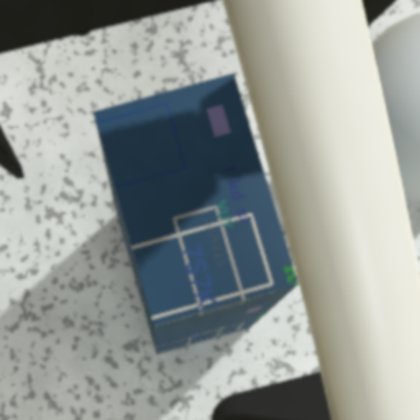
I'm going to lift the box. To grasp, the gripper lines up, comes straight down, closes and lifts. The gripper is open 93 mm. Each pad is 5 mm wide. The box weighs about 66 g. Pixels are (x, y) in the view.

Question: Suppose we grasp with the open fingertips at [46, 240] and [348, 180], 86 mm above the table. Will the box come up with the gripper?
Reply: Yes
